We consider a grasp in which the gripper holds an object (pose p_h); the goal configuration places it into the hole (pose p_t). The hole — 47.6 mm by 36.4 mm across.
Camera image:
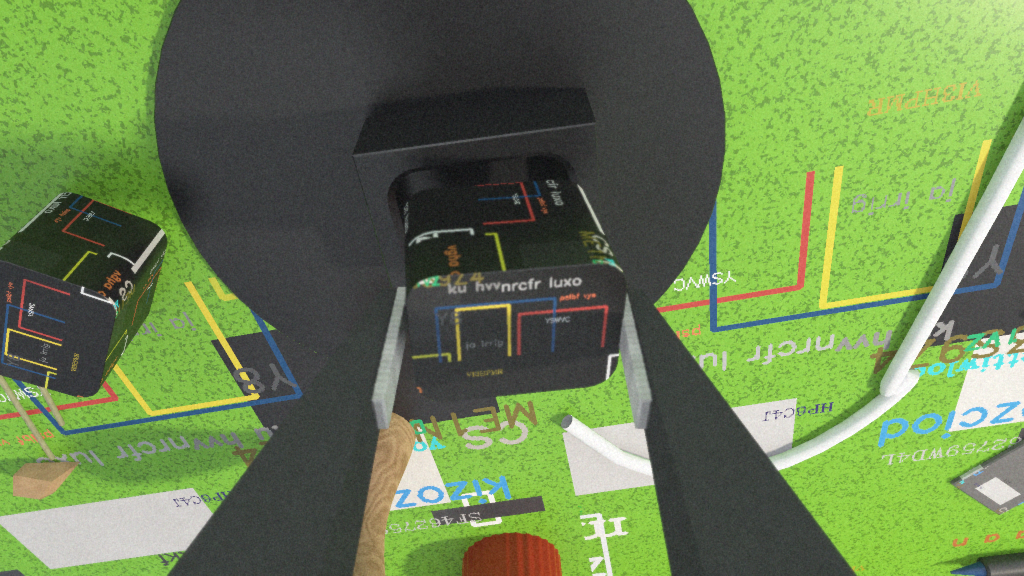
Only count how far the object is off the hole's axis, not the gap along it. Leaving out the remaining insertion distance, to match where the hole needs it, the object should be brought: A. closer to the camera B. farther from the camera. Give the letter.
B

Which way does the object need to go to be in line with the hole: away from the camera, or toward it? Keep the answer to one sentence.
It needs to go away from the camera.

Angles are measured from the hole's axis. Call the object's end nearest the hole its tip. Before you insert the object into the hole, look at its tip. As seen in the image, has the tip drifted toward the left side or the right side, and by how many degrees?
The left side, 6 degrees

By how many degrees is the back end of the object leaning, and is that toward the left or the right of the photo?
6°, toward the right.

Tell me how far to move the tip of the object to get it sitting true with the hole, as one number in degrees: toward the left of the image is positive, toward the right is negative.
-6°

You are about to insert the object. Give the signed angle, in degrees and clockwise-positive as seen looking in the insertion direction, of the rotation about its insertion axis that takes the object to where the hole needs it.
-7°

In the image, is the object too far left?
No

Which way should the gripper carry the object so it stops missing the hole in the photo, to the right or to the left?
It should carry it to the left.

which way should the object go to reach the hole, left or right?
left
